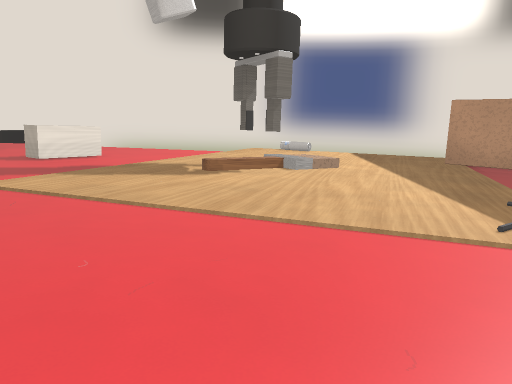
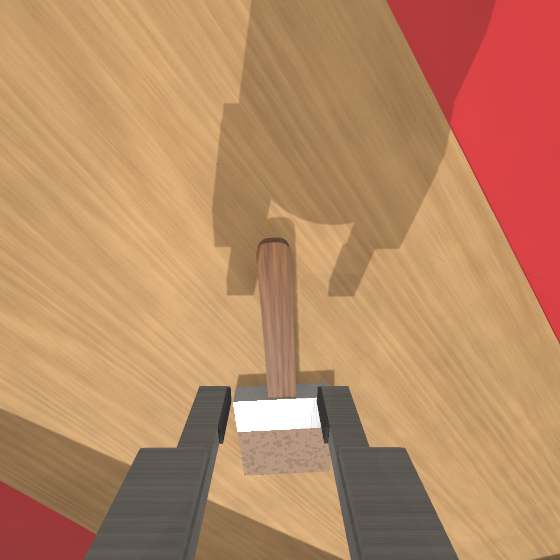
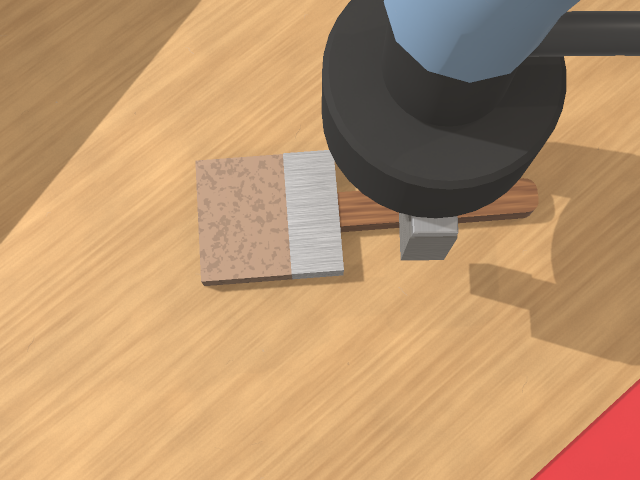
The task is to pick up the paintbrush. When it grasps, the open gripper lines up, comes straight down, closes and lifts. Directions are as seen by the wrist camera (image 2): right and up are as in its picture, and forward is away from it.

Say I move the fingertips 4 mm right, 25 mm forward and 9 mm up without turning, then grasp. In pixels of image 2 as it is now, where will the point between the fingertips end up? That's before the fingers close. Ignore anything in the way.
(282, 360)

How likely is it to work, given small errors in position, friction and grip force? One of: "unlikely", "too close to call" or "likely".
unlikely
